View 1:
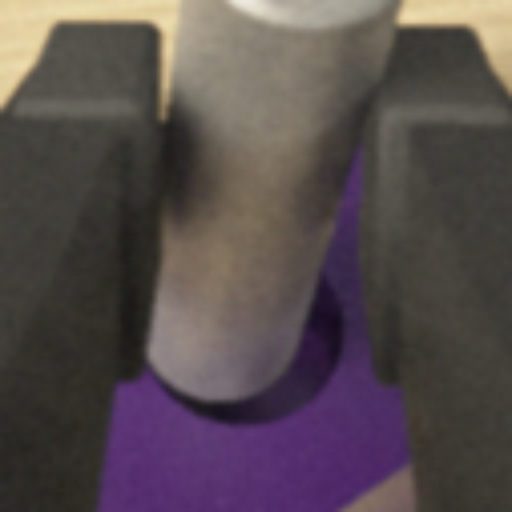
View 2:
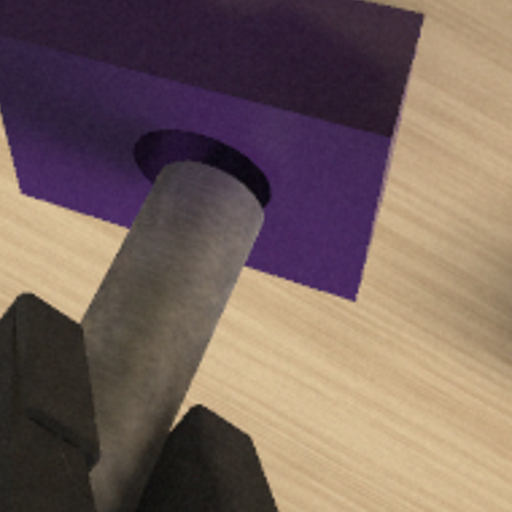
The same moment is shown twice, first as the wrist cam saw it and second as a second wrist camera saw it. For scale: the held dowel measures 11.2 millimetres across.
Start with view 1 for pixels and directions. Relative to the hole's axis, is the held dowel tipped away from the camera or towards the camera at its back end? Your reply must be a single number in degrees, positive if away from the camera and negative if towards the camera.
0
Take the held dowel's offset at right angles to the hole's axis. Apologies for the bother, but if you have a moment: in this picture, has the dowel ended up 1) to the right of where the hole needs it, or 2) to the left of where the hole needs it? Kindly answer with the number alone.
2
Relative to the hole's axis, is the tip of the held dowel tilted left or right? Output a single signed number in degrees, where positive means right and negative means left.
-5
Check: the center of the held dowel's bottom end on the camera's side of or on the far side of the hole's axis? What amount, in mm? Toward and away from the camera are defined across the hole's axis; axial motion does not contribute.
0.5 mm to the camera's side
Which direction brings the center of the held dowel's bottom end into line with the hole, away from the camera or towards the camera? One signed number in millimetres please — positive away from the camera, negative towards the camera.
+0.5
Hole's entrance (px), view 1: [243, 329]
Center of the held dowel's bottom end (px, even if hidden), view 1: [218, 328]
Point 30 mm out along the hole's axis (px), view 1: [241, 134]
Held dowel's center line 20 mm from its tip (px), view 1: [245, 207]
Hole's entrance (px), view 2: [200, 173]
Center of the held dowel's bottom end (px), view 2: [212, 194]
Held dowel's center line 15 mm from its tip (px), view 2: [151, 317]
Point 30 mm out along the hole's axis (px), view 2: [93, 453]
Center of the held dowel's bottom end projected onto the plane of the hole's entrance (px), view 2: [217, 181]
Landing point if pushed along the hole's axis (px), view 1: [219, 337]
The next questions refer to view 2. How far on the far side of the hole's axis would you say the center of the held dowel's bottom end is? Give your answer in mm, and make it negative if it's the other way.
+0.2
